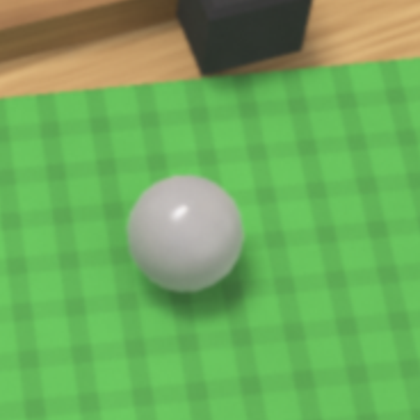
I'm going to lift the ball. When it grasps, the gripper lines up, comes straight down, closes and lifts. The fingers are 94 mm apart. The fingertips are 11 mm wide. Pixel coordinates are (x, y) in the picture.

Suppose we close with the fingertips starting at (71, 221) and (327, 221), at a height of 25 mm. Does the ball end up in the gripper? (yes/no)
yes
